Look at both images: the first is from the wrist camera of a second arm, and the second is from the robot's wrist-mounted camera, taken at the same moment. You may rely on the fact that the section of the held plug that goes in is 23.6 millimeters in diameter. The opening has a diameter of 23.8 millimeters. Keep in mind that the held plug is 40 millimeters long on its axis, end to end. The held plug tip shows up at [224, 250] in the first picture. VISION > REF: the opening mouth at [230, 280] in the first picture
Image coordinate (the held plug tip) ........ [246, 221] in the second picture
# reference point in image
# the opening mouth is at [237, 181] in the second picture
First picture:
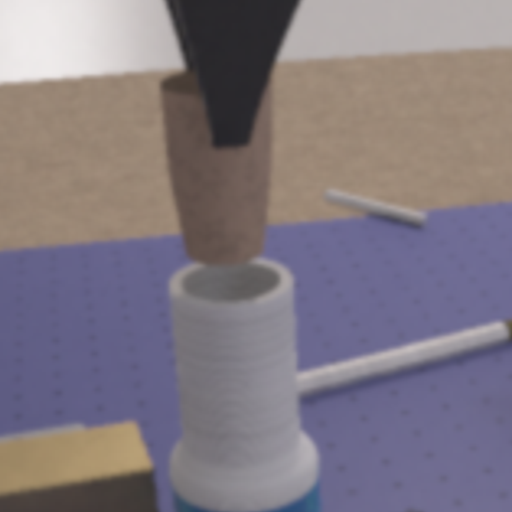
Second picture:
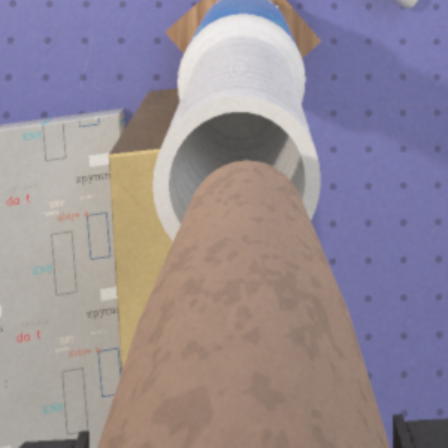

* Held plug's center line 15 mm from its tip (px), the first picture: [221, 189]
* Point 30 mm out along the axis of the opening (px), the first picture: [224, 158]
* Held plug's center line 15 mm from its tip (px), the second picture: [245, 311]
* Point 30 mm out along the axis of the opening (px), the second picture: [229, 360]
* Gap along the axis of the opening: 0.0083 m
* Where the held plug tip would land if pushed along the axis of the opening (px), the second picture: [246, 188]
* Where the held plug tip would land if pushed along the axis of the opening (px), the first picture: [226, 283]

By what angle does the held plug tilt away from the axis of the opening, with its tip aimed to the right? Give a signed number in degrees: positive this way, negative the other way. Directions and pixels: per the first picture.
0

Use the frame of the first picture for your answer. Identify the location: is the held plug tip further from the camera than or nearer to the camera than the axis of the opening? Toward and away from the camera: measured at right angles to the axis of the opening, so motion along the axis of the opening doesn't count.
Nearer

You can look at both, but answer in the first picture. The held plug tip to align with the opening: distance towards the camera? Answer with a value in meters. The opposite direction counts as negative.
-0.0017

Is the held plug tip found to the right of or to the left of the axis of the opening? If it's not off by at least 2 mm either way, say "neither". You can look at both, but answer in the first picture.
neither

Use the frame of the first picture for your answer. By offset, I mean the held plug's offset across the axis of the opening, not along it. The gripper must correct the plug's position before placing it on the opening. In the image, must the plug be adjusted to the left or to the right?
To the right

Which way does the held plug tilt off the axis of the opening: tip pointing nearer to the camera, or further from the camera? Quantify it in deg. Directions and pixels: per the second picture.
0 degrees
